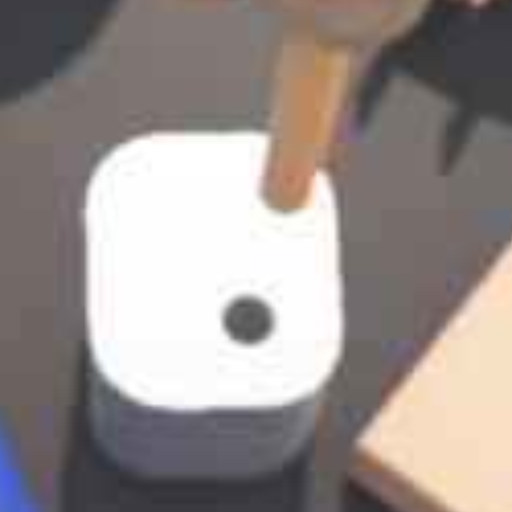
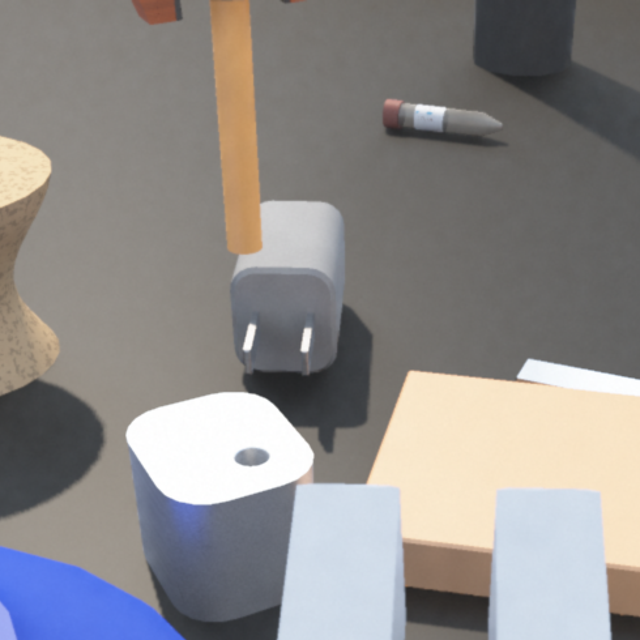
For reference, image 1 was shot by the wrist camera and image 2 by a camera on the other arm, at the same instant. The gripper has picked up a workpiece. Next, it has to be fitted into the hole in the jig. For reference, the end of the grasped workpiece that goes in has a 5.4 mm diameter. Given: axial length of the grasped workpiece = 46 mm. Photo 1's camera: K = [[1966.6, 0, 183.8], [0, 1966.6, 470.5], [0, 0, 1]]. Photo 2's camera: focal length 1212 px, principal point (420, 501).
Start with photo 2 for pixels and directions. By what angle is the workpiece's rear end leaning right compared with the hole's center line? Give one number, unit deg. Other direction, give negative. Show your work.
Tip at (245, 247)
30 mm back along its center line: (232, 48)
If it were straight, that would be at (231, 48)
The difference has a component of 0.8 px right
At about 7.16 px/mm, that's 0.8 / 7.16 = 0.1 mm
Its rear end leans asin(0.1 / 30) = 0° that way
Answer: 0

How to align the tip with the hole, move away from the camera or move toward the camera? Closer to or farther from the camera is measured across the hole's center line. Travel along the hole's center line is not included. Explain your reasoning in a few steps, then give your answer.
Photo 2: tip at (245, 247), hole at (251, 456)
Photo 1: tip at (284, 190), hole at (248, 319)
Let g be the gap along the axis, d the offset away from photo 2's camera, and s the offset to the right in photo 2
s ≈ 1.3 mm
In photo 2 it looks 32.5 mm out along the axis: 0.83 g + 0.55 d = 32.5
In photo 1 it looks 12.4 mm out along the axis: 0.38 g + 0.92 d - 0.11 s = 12.4
Solving: g = 41.5 mm, d = -3.5 mm
Answer: Away

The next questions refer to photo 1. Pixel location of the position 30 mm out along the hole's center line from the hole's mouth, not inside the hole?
(272, 205)

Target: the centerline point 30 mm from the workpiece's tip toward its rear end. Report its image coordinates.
(323, 22)

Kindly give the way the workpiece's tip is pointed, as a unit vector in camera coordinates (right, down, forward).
[-0.05, 0.30, 0.95]

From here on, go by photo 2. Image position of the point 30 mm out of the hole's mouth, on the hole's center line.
(240, 303)

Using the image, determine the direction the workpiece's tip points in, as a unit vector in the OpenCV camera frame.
[-0.02, 0.81, 0.58]

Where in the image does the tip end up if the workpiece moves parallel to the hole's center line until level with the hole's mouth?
(259, 467)

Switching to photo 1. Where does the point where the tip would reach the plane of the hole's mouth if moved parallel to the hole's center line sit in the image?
(248, 351)
